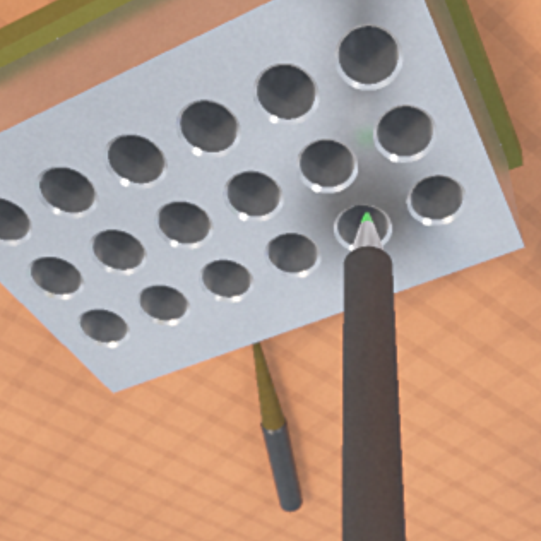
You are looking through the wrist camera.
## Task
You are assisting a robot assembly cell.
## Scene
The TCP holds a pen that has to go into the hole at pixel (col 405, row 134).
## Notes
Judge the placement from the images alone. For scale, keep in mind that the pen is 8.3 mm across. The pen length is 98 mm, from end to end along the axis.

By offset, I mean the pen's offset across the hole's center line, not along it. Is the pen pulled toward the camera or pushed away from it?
pushed
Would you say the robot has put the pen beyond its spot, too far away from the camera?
Yes
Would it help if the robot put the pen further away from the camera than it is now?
No
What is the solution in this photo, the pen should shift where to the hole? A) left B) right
B
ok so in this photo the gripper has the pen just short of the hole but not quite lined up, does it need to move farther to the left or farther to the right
farther to the right
